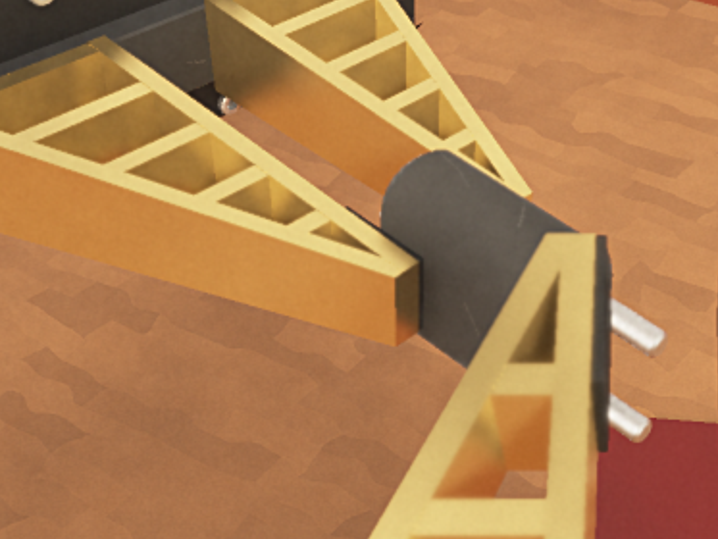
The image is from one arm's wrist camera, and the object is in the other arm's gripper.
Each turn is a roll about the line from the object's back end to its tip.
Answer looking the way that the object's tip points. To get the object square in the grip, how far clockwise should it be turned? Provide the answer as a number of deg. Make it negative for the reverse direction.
0
